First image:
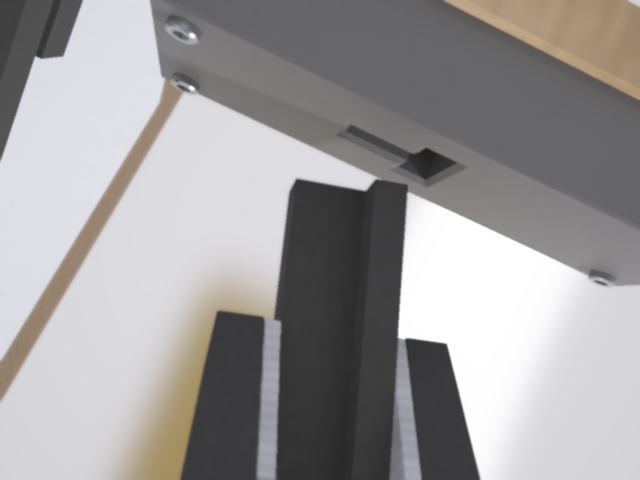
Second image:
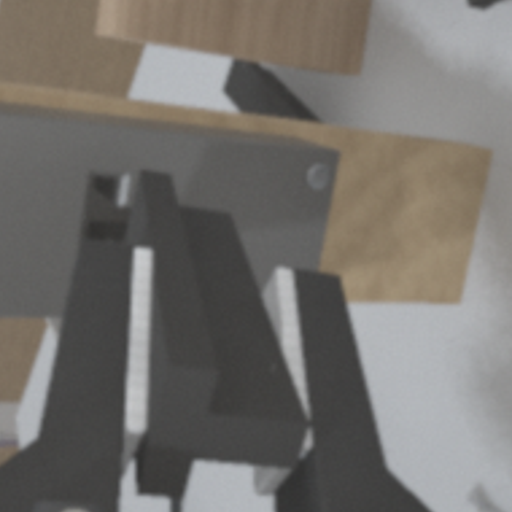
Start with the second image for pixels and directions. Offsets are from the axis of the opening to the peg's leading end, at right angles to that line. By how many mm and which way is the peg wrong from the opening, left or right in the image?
5.5 mm right
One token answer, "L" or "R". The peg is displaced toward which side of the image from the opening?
R
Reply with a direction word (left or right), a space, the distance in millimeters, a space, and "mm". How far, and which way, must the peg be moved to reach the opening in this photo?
left 5.5 mm
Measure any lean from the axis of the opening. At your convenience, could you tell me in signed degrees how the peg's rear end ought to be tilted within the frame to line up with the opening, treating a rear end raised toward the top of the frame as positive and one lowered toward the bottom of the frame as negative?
+9°
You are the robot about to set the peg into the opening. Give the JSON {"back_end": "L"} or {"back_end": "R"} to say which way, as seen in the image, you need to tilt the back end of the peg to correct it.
{"back_end": "R"}
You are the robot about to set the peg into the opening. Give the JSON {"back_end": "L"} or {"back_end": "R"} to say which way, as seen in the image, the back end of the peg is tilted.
{"back_end": "L"}
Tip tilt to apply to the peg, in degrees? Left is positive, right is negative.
+17°
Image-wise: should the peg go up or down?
Down
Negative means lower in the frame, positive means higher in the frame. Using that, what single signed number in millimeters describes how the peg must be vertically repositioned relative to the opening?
-2.7 mm
